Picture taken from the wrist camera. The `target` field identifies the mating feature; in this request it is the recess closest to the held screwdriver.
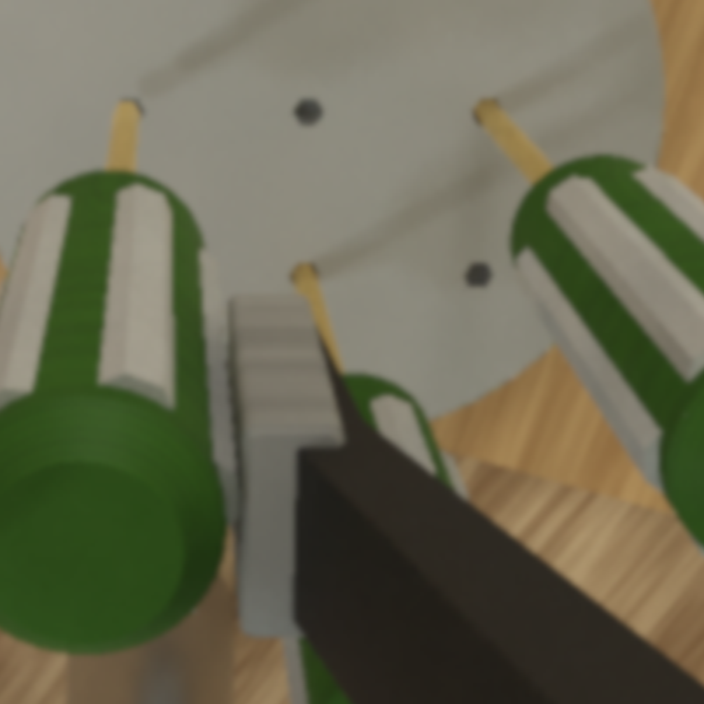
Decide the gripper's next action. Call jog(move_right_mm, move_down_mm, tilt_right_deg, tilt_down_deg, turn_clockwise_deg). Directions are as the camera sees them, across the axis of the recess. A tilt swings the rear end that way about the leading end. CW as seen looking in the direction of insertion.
jog(0.2, 2.4, 0, 0, 0)
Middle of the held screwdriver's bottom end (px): (126, 112)
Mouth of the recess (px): (129, 112)
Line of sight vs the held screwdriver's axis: 15°
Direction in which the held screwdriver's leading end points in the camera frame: [0.00, -0.22, 0.97]
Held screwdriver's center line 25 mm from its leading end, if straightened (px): (121, 163)
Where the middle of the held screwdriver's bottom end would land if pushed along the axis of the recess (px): (128, 97)
